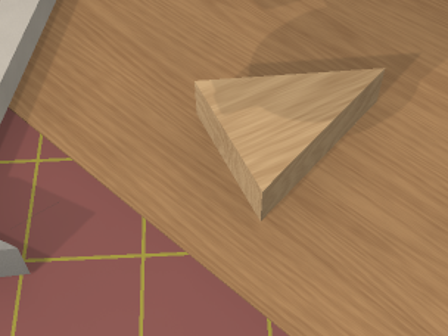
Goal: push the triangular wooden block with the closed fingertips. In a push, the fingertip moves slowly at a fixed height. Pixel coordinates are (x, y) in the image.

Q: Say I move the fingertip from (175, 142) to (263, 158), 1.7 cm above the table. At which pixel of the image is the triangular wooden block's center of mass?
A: (280, 126)

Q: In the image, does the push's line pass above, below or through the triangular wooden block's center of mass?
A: Below it

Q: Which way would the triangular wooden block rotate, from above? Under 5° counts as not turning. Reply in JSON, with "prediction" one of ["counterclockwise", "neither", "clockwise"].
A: {"prediction": "counterclockwise"}
